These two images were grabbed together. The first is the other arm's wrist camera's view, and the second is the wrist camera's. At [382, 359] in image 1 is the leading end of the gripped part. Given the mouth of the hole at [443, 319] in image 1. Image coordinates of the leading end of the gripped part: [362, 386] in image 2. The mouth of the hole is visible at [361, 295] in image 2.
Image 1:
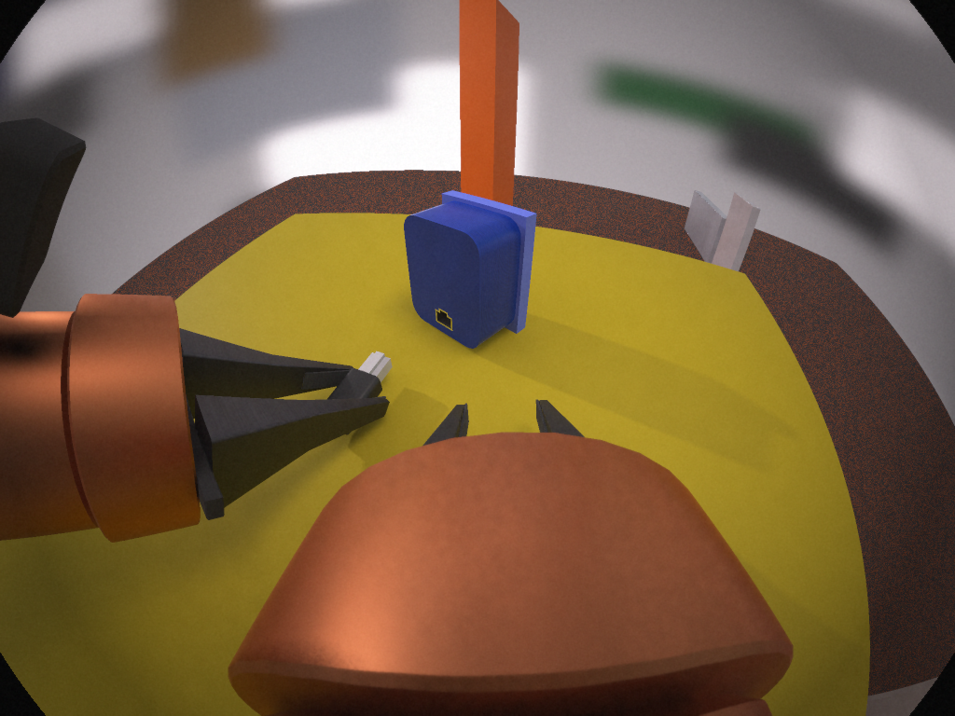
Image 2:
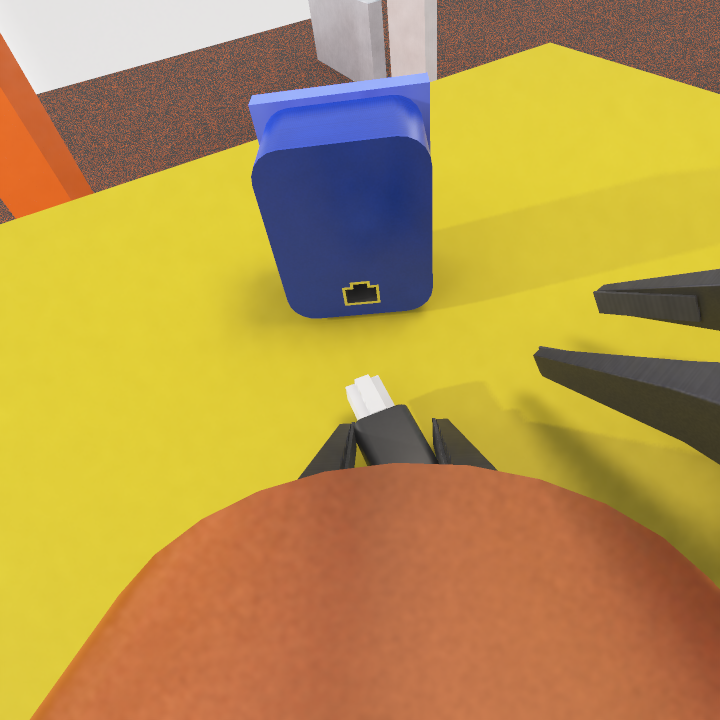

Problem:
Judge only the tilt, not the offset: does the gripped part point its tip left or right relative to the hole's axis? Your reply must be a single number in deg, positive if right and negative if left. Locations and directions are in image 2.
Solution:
-21
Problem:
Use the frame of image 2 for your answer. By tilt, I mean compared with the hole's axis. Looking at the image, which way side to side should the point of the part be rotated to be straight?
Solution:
Right
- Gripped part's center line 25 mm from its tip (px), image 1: [356, 393]
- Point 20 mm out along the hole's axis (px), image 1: [418, 335]
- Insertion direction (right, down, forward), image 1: [0.68, -0.50, 0.54]
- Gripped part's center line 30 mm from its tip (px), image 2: [400, 460]
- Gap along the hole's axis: 45 mm
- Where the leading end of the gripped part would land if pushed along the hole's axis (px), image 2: [361, 296]
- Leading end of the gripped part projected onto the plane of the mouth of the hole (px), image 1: [444, 320]
